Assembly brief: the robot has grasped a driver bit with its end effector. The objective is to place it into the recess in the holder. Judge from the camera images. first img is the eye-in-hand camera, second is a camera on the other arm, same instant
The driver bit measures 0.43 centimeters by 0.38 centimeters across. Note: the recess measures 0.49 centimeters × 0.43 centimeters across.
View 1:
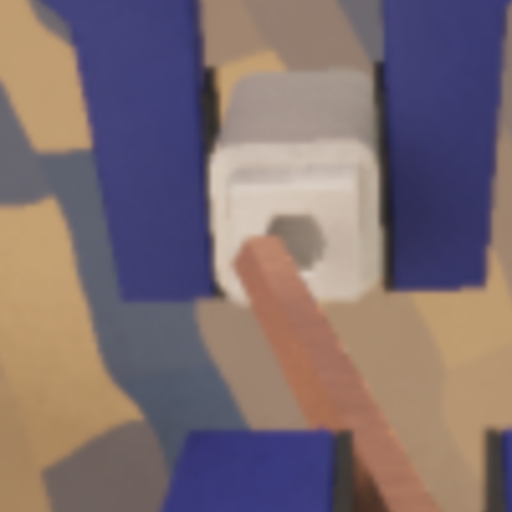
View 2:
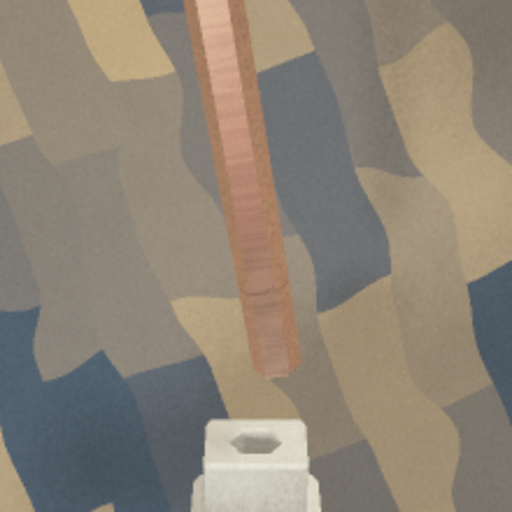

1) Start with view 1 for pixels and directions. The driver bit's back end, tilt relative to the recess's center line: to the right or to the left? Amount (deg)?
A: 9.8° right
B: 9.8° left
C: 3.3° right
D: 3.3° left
A

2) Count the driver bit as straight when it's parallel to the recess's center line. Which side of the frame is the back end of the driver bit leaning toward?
Right
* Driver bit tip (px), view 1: x=261, y=261
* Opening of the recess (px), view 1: x=293, y=244
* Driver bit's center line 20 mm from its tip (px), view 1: x=304, y=342
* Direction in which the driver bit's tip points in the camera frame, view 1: [-0.21, -0.37, 0.91]
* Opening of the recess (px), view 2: x=255, y=440
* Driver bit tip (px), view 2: x=278, y=368
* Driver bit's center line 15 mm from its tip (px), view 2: x=248, y=199
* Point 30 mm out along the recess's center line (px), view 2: x=255, y=97
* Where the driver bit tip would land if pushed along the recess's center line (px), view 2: x=277, y=445
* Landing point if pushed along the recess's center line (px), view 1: x=266, y=234

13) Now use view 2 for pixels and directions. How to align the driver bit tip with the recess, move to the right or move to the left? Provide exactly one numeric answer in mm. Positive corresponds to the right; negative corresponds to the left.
-2

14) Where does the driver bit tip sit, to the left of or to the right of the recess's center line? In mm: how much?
Right, 2 mm
